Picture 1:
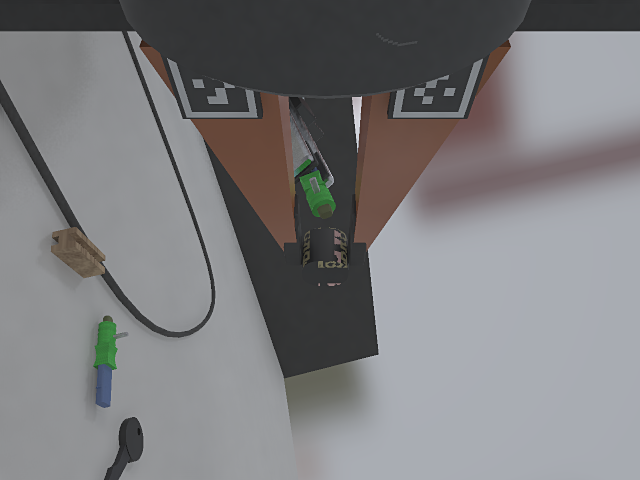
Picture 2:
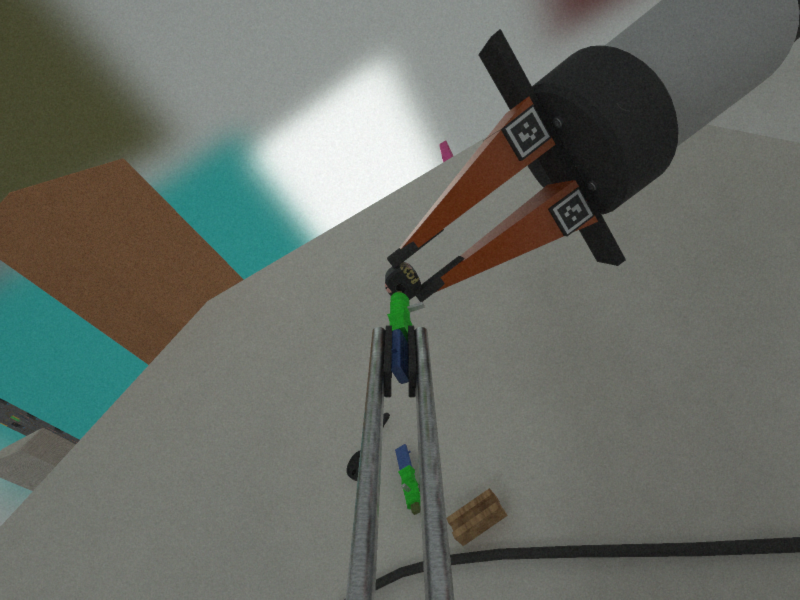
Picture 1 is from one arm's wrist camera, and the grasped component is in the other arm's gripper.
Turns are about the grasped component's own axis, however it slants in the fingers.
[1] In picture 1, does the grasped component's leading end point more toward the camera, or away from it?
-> toward
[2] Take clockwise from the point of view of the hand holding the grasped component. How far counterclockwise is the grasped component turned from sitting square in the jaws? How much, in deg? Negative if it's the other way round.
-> +23
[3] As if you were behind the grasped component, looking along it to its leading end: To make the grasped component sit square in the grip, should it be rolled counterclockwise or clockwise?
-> clockwise
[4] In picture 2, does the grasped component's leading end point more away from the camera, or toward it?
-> away
